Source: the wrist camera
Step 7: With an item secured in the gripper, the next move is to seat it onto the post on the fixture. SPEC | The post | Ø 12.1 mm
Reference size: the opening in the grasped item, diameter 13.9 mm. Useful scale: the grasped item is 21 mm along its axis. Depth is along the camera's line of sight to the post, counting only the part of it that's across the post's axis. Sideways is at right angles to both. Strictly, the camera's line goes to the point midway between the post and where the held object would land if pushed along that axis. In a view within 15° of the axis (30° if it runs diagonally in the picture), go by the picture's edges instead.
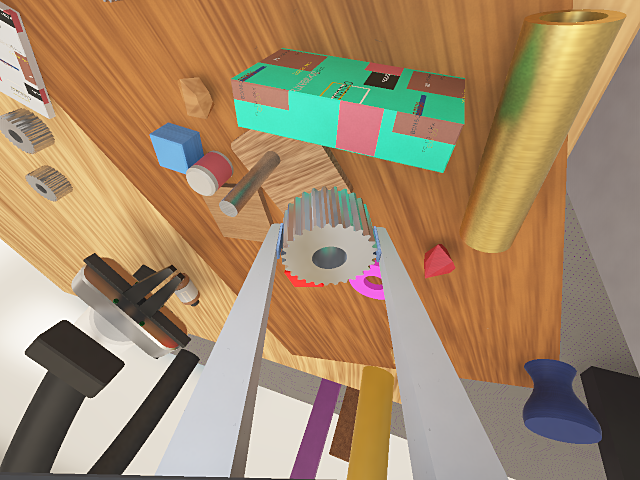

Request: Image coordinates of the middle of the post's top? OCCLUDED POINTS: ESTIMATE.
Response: [228, 208]
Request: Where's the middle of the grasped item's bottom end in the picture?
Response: [326, 220]
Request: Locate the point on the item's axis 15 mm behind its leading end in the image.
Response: [328, 246]
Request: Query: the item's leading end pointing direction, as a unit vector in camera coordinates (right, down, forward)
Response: [-0.05, -0.73, 0.68]
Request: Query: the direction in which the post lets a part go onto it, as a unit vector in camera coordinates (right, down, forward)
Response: [0.33, -0.68, 0.65]
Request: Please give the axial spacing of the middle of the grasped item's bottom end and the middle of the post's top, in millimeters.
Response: 17 mm
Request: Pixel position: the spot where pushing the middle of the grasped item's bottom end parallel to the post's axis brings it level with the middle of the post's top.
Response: [337, 198]
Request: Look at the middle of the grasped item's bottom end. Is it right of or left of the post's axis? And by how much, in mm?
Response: Right, 43 mm
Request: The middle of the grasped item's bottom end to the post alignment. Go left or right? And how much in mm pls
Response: Left, 43 mm
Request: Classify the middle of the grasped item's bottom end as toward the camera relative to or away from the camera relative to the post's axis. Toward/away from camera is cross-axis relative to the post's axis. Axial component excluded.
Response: Toward
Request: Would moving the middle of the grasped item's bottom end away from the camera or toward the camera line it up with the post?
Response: Away
